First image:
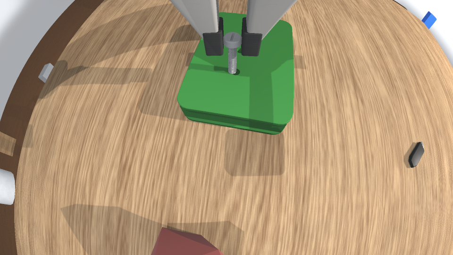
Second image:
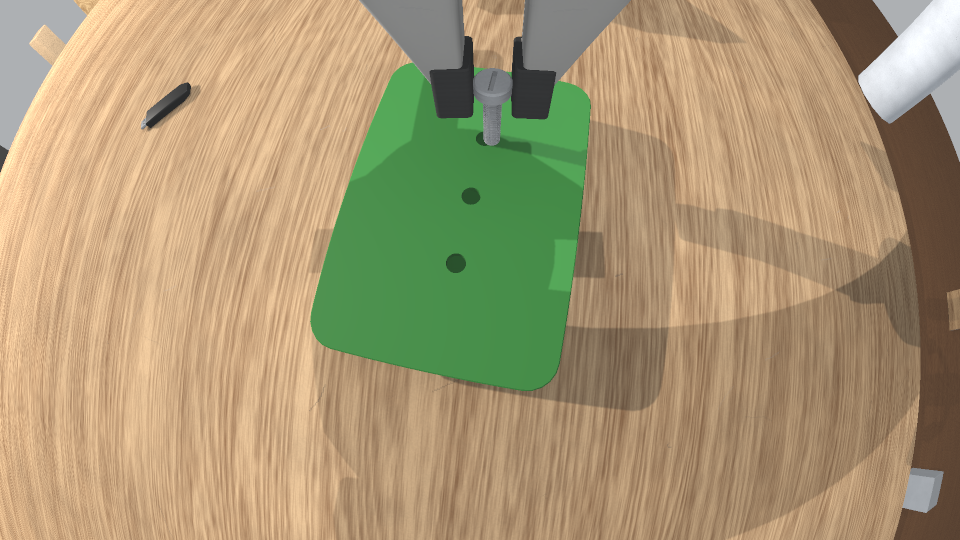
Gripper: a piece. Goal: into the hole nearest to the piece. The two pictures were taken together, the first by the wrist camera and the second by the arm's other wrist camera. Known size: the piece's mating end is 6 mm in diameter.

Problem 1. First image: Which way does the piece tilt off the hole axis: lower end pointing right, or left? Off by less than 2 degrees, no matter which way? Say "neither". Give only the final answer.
neither

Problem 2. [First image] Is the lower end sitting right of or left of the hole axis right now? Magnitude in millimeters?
left, 2.5 mm

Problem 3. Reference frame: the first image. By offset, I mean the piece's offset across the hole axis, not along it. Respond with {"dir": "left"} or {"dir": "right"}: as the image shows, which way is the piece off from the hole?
{"dir": "left"}

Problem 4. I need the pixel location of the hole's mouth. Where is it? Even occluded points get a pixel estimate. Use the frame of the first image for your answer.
(235, 71)

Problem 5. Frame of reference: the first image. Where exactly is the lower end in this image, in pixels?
(232, 71)

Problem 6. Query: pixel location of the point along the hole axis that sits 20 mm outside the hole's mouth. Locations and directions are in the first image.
(236, 53)

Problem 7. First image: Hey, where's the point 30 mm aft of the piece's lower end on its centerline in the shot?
(232, 40)

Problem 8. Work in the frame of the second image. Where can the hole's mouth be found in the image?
(484, 138)

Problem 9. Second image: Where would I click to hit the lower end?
(491, 139)

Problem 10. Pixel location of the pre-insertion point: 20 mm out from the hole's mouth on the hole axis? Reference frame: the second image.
(484, 104)

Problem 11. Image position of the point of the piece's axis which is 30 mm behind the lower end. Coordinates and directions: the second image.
(492, 86)

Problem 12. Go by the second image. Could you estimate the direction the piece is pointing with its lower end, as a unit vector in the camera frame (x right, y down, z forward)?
[-0.01, 0.18, 0.98]

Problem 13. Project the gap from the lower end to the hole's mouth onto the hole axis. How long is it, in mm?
0.3 mm

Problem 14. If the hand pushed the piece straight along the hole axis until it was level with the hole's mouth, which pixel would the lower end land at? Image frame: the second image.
(491, 139)

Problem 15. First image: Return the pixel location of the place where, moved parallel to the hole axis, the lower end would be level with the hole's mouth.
(232, 71)

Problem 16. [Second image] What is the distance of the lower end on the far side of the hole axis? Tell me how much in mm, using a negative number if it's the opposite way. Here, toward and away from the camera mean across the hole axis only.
-0.4

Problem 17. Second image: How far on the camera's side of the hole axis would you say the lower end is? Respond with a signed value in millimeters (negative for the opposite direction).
0.4
